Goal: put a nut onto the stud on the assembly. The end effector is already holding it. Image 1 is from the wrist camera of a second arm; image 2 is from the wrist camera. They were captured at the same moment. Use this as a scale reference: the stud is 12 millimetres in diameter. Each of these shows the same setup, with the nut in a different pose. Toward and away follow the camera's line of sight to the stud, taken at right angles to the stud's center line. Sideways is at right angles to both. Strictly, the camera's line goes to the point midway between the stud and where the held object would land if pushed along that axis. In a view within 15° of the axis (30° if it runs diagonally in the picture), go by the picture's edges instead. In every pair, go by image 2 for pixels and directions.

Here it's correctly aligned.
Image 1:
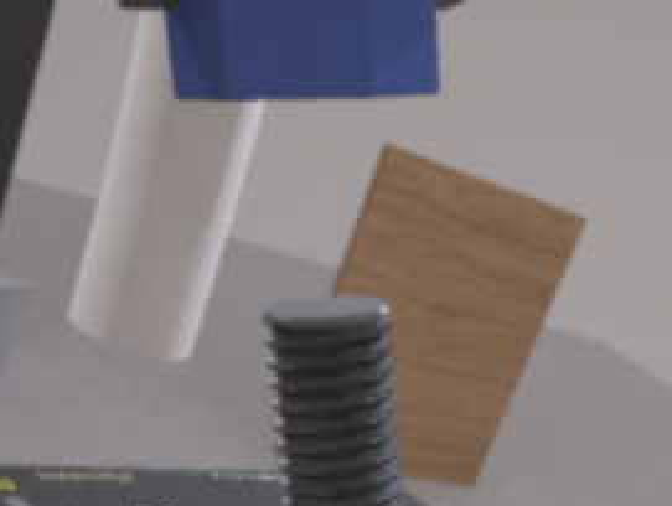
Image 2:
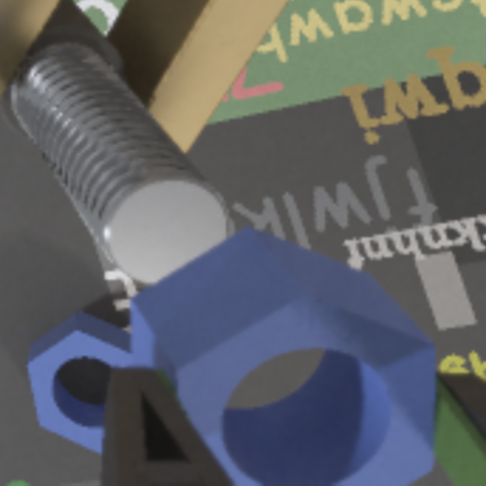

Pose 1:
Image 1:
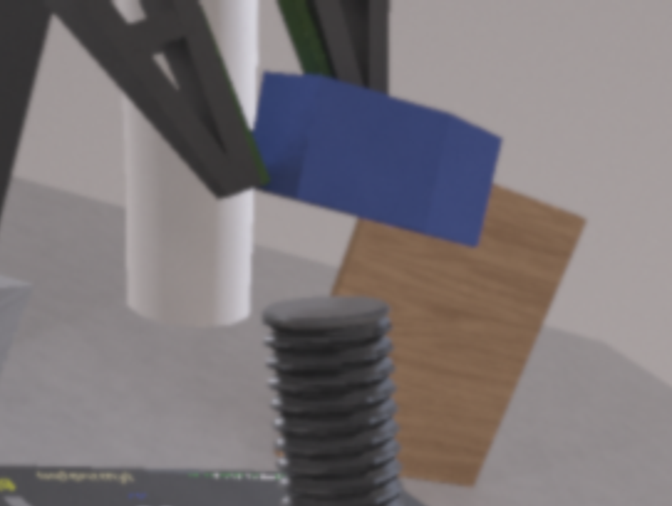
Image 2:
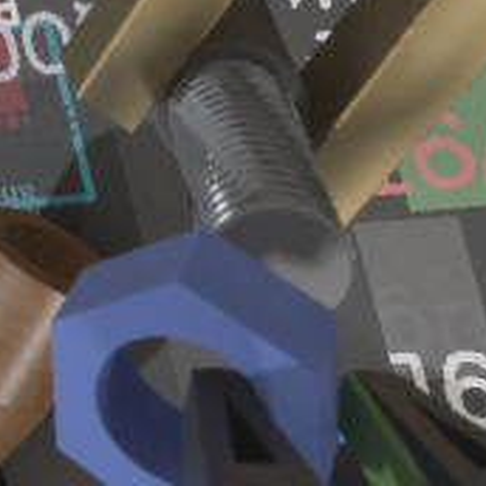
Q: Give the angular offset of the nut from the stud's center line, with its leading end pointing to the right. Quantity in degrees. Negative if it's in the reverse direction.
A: +16

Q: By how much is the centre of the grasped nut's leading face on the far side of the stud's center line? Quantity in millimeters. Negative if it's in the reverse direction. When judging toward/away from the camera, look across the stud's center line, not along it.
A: +3

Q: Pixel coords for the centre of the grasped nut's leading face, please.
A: x=207, y=350

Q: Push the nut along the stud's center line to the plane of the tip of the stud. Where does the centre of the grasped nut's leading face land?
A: x=198, y=305
